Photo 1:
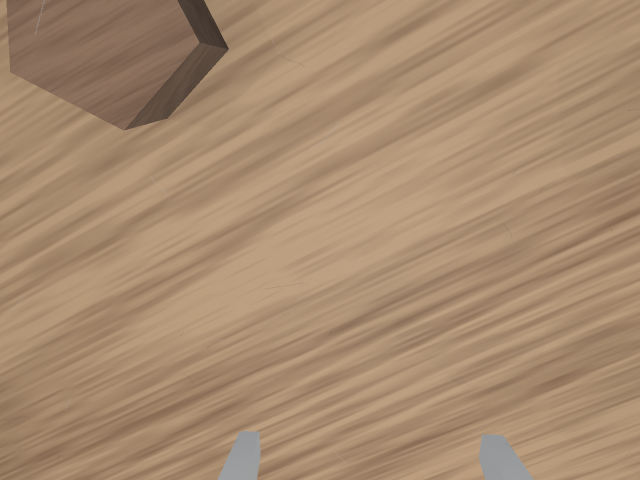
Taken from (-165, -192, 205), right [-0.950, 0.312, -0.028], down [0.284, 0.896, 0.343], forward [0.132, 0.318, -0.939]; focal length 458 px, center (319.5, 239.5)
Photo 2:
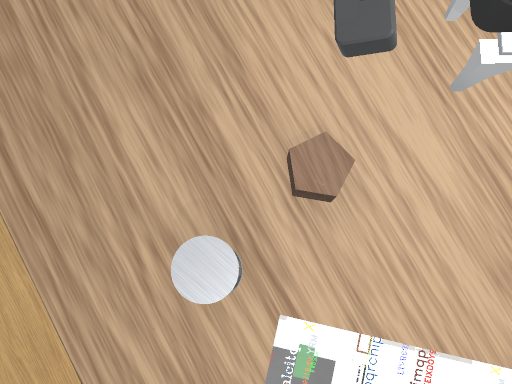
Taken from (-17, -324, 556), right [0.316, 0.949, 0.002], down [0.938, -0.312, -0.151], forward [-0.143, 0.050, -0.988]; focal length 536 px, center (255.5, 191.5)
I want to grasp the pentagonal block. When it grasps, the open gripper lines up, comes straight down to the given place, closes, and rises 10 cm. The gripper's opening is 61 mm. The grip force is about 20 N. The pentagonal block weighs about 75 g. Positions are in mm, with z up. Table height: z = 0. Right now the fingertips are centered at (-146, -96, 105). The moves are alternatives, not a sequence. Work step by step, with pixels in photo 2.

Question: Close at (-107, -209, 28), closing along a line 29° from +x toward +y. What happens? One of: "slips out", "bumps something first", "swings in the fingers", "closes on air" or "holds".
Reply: Open fingertips: (312, 132) and (357, 172)
Their height above the table: 28 mm
Way in: clear.
The fingers overlap it by 16 mm from their tips.
Width at the pads: 46 mm
Once gripped, the pads press on it about 20° from head-on.
Weight: about 75 g
Center of mass: (317, 169), 25 mm horizontally from the middle of where it's gripped
The pads can hold that.
Answer: holds

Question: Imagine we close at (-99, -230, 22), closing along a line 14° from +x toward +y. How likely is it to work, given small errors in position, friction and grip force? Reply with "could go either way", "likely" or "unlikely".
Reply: Open fingertips: (300, 142) and (334, 191)
Their height above the table: 22 mm
Way in: a finger hits the pentagonal block at (340, 186).
Answer: unlikely
